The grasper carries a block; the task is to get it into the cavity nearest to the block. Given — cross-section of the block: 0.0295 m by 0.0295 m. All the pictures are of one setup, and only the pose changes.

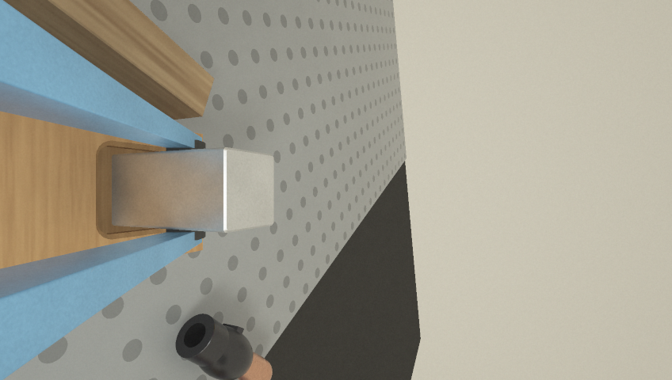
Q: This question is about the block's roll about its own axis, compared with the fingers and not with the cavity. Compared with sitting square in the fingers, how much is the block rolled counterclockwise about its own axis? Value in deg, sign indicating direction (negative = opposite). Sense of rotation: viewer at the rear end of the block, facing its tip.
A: 0
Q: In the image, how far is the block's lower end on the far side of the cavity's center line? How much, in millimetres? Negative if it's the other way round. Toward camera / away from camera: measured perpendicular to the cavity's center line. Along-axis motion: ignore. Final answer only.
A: 0.0
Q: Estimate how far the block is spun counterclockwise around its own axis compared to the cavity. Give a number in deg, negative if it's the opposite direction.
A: 0
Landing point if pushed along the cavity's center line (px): (143, 189)

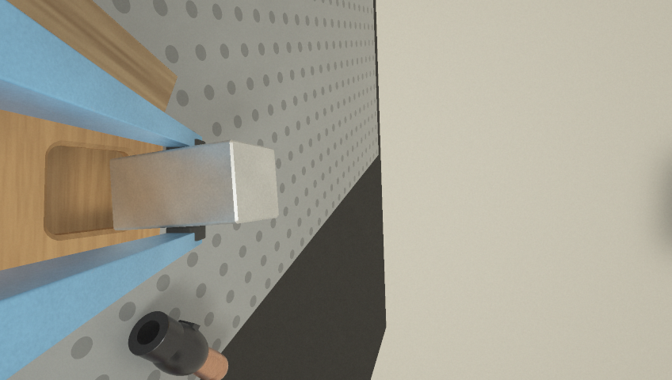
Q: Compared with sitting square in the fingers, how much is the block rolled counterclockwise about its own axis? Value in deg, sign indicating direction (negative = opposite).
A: 0
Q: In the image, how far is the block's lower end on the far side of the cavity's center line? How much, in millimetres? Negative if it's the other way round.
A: 7.1
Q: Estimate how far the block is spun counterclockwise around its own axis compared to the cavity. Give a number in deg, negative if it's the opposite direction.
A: -1
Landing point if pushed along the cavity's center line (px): (111, 191)

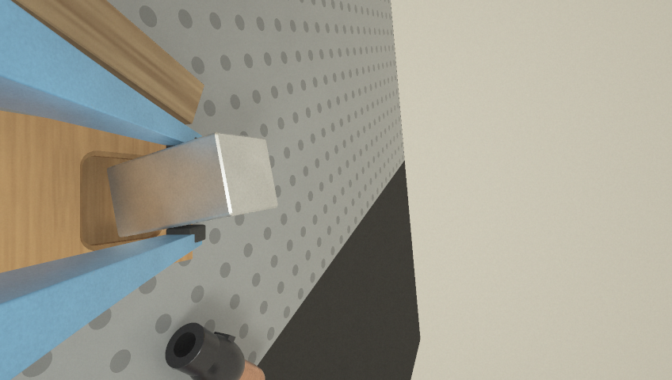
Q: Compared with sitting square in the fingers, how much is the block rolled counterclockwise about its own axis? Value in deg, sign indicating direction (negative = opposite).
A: 3
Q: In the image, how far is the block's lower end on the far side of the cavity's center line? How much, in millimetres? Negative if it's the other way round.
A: 4.0
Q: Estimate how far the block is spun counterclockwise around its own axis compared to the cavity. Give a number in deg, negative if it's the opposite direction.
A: 3
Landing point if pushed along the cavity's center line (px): (138, 199)

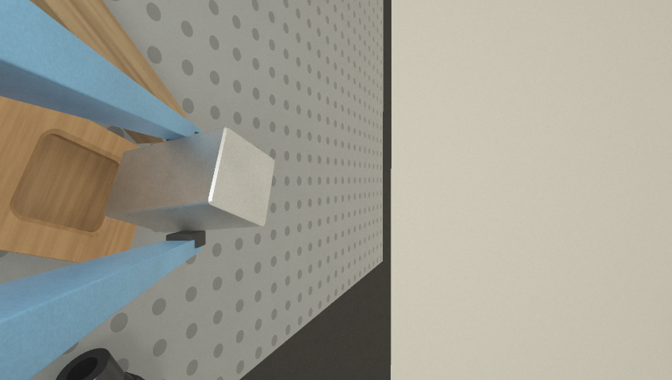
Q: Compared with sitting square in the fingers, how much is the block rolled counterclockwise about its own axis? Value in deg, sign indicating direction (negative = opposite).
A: -21
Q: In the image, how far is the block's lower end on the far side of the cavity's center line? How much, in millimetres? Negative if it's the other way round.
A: 12.0
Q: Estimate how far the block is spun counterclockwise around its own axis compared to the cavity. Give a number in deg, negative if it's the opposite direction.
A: -1
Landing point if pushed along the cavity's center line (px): (103, 192)

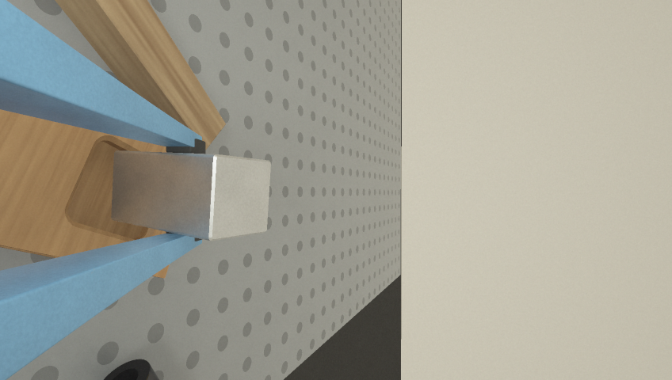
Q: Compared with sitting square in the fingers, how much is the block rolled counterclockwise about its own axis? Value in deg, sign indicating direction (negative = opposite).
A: 0
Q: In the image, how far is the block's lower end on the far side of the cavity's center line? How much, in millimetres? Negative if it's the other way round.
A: 4.8
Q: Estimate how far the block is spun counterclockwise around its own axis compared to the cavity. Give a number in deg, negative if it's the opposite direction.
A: 22
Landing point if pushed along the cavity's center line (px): (135, 186)

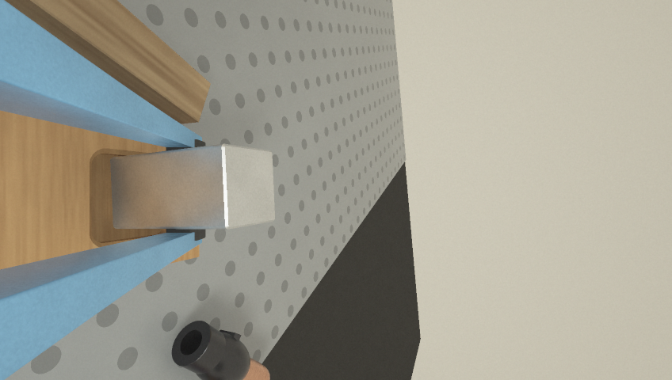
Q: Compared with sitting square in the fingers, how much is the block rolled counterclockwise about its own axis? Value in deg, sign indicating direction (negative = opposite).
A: 1
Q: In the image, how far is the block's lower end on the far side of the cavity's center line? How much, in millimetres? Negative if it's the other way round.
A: 2.1
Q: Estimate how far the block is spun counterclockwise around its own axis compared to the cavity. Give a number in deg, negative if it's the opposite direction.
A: 1
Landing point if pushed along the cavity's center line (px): (142, 192)

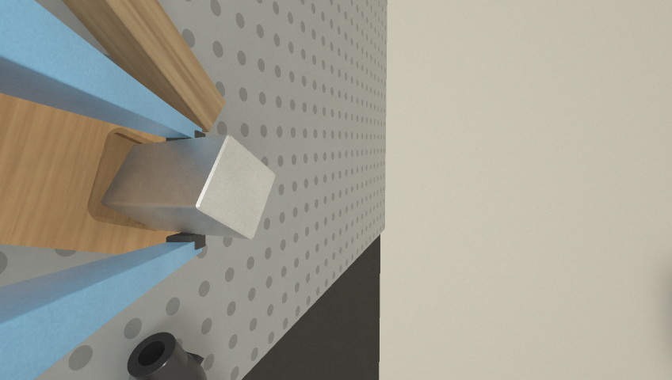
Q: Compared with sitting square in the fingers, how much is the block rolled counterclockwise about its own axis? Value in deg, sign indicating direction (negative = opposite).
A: -28
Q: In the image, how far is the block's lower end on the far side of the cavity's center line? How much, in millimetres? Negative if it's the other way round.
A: 0.7
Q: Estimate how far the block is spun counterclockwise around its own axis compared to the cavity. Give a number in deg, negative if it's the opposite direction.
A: -13
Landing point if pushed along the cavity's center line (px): (141, 188)

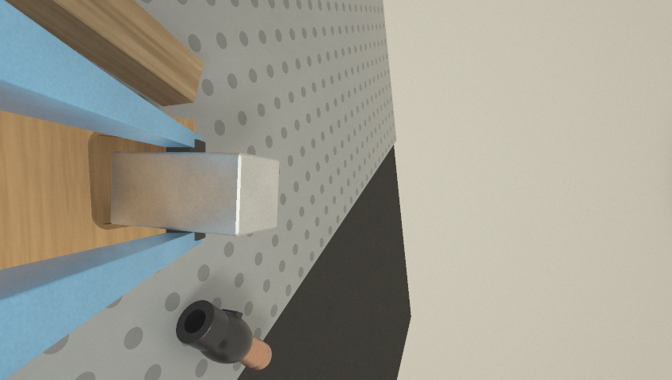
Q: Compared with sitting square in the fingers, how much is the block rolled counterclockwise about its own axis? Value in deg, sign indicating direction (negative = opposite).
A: 0
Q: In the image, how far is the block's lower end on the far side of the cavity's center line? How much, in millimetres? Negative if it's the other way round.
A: 0.4
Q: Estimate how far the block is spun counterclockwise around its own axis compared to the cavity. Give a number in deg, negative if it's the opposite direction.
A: -3
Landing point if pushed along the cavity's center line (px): (138, 187)
